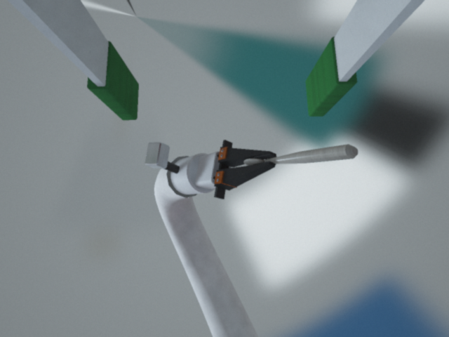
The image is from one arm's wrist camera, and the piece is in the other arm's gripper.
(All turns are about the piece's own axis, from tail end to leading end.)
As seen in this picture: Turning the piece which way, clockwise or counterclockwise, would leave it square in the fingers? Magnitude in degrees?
Counterclockwise, 5 degrees
